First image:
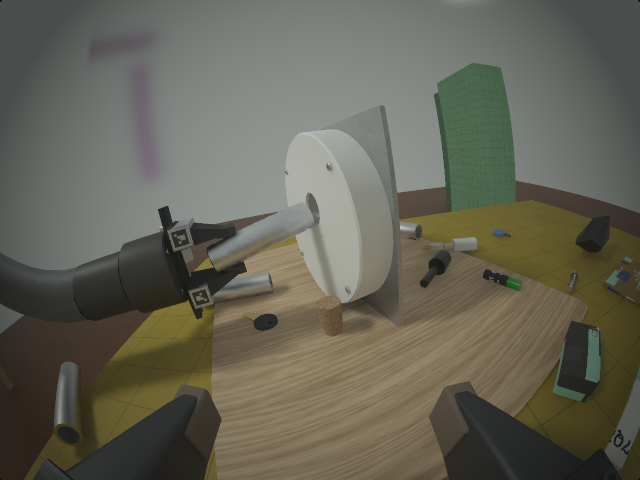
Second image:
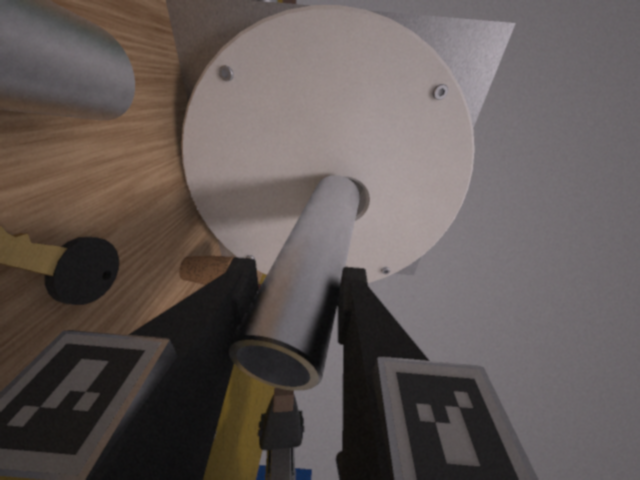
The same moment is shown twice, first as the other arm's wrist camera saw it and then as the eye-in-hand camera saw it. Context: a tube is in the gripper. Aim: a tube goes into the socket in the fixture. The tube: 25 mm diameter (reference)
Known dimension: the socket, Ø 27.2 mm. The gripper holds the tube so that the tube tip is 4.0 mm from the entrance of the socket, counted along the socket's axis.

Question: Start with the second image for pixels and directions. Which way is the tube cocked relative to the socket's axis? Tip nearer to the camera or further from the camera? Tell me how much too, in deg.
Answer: 1° nearer

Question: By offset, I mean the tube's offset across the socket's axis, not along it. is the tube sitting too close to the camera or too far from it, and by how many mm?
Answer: too close to the camera, 5 mm

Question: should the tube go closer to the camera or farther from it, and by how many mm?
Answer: farther from the camera, 5 mm

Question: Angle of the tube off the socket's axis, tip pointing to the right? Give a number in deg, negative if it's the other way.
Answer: 10

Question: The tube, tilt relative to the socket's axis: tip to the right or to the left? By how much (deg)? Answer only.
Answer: 10° right

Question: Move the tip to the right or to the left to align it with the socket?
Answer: right

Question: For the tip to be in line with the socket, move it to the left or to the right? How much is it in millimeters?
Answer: 4 mm right

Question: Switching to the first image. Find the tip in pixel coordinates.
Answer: [307, 214]

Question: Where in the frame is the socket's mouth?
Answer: [312, 209]

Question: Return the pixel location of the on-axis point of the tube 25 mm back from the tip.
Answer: [282, 226]

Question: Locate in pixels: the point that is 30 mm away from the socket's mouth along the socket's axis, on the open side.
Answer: [279, 217]

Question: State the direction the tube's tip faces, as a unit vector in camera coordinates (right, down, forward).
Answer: [0.85, -0.43, 0.30]

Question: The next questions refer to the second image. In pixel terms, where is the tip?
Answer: [336, 196]

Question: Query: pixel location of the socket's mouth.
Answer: [343, 201]

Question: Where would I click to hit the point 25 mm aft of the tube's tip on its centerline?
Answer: [327, 221]

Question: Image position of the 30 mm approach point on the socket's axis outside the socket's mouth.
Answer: [344, 231]

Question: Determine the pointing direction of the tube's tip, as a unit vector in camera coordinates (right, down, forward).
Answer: [0.22, -0.57, 0.79]

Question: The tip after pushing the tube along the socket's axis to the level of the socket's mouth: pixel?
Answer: [336, 193]

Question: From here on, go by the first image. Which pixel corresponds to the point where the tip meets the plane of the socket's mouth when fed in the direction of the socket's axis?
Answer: [311, 213]

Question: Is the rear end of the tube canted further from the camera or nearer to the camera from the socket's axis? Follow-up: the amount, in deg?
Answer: 0°

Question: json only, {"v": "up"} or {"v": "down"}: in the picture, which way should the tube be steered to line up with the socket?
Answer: {"v": "up"}

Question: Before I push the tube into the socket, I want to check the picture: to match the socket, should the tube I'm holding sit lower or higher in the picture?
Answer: higher
